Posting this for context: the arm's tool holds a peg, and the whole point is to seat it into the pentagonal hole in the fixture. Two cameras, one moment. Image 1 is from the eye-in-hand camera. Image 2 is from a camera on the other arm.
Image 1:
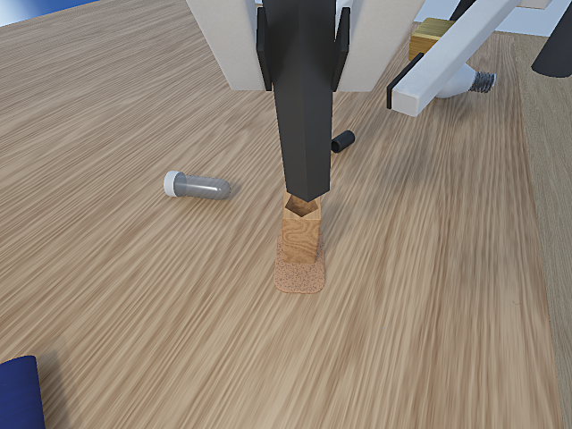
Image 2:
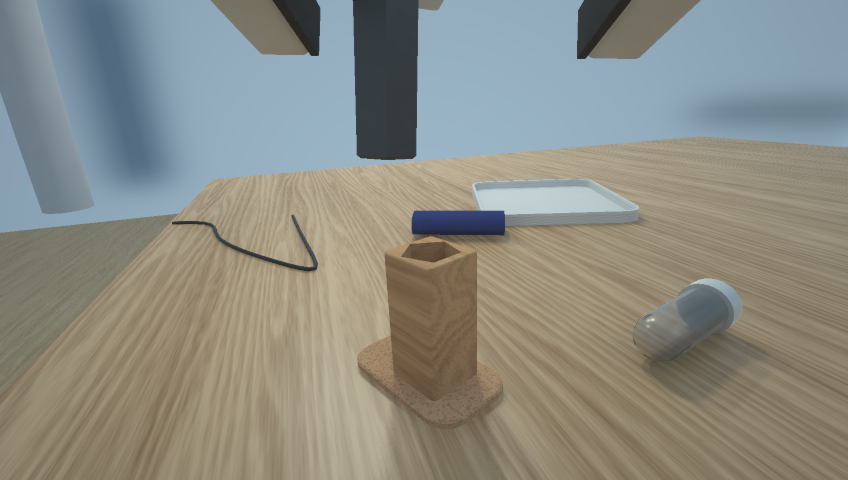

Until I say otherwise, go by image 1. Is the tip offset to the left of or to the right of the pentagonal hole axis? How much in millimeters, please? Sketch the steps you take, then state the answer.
Tip at [308, 188], pentagonal hole at [301, 203]
Gap along the axis ≈ 34.3 mm
Pushed straight in, it lands at [305, 227]
Its miss has a component of 5.0 px right
Scale that way ≈ 1.52 px/mm
Offset = 5.0 / 1.52 = 3.3 mm
Answer: 3.3 mm right
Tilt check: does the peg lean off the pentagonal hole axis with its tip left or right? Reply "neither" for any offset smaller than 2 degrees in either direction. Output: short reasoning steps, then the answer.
Tip at [308, 188]
50 mm back along its center line: [303, 97]
If it were straight, that would be at [314, 97]
The difference has a component of 10.4 px left
At about 2.5 px/mm, that's 10.4 / 2.5 = 4.2 mm
Its top leans asin(4.2 / 50) = 5° that way, so its tip points right
Answer: right
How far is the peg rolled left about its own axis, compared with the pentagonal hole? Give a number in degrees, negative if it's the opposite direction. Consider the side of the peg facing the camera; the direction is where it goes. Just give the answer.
0
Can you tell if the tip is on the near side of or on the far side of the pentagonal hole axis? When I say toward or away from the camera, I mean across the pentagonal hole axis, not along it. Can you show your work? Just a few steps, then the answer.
Image 1: tip at [308, 188], pentagonal hole at [301, 203]
Image 2: tip at [386, 157], pentagonal hole at [430, 251]
Let g be the gap along the axis, d the offset away from image 1's camera, and s the offset to the right in image 1
s ≈ 3.3 mm
In image 1 it looks 8.6 mm out along the axis: 0.68 g + 0.73 d - 0.01 s = 8.6
In image 2 it looks 36.9 mm out along the axis: 0.94 g - 0.27 d - 0.22 s = 36.9
Solving: g = 34.3 mm, d = -20.1 mm
Answer: near side
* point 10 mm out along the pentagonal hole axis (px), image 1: [302, 193]
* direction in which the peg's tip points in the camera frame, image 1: [0.09, 0.65, 0.75]
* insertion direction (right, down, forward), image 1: [0.01, 0.65, 0.76]
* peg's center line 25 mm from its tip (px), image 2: [386, 89]
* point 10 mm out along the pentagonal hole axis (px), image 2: [429, 226]
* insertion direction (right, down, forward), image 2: [0.04, 0.94, 0.33]
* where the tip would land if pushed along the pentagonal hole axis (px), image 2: [392, 240]
